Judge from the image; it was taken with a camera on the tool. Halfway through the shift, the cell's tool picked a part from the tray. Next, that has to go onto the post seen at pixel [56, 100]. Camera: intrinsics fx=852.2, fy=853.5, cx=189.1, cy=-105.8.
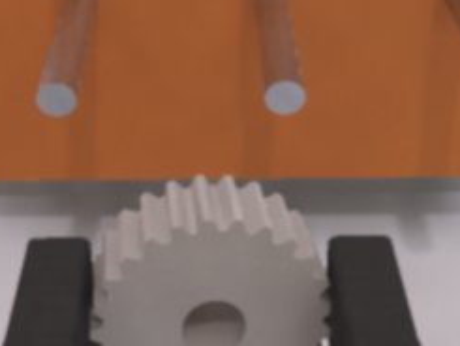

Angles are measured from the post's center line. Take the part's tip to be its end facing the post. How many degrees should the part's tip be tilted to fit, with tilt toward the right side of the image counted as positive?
4.8°

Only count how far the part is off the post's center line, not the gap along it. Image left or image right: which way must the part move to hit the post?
Image left

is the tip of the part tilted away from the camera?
yes

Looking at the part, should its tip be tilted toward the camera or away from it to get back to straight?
toward
